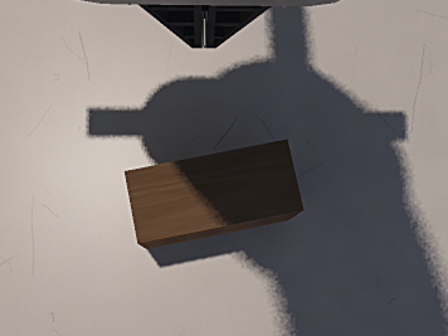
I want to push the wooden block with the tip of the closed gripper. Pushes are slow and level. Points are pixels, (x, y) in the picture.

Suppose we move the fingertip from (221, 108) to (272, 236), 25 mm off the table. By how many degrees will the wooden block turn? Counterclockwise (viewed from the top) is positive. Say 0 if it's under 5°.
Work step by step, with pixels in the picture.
In the picture, it goes mostly down.
The center of mass is at (212, 197).
The push's line passes right of the center of mass.
Pushing down, right of the center of mass, turns it clockwise.
Answer: -58
